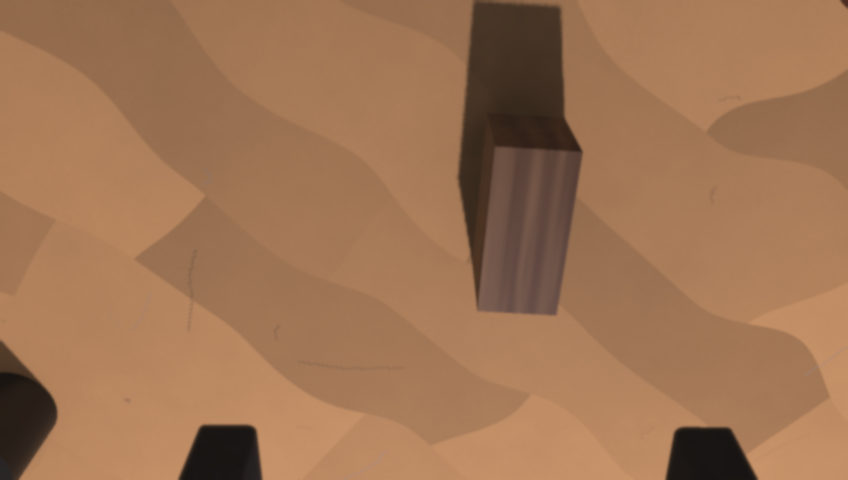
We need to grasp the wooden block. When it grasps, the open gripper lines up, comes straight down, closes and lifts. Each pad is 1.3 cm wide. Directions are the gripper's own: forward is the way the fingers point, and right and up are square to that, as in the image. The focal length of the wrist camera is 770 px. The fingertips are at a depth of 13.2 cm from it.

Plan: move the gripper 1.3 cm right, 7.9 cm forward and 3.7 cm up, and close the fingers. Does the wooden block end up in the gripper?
No.
